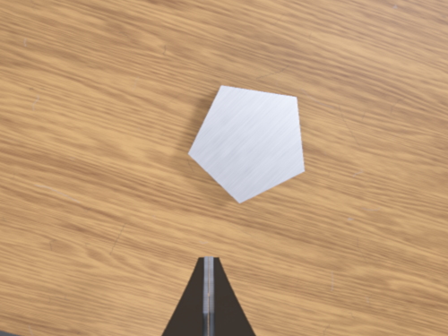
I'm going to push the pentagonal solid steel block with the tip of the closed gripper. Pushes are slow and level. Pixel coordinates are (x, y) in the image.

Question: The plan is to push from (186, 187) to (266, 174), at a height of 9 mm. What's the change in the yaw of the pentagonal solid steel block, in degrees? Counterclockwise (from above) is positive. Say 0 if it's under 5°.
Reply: 38
